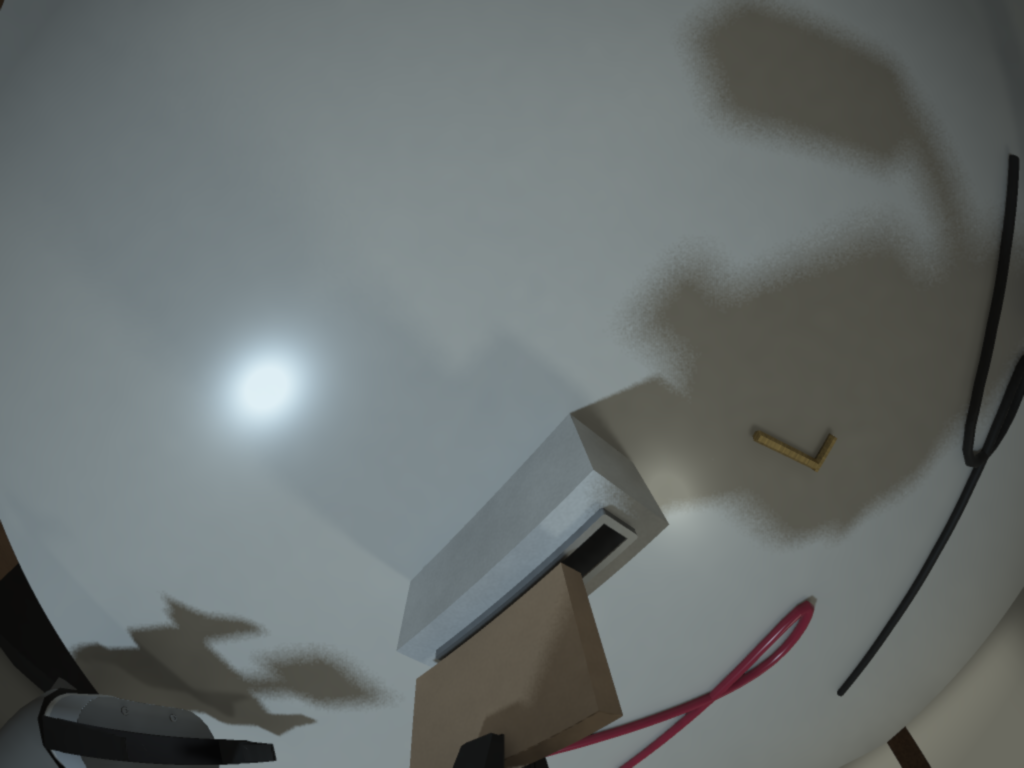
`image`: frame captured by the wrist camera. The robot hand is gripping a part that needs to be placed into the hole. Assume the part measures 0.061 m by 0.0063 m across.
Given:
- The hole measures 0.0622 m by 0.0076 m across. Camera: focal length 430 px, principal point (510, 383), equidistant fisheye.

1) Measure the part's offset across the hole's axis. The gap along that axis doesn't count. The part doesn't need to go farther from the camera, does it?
No, it doesn't.
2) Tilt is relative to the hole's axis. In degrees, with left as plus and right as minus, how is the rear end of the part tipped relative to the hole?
-2.2°
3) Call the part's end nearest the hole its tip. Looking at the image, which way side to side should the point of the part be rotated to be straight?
Right
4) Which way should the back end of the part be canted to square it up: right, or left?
It should be canted left.
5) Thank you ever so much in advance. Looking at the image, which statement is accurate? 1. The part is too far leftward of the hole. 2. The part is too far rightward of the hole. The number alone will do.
1
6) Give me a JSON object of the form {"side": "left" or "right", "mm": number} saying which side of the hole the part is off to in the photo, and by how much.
{"side": "left", "mm": 9.8}
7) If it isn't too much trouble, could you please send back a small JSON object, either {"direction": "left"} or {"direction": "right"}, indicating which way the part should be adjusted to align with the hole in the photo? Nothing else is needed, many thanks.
{"direction": "right"}
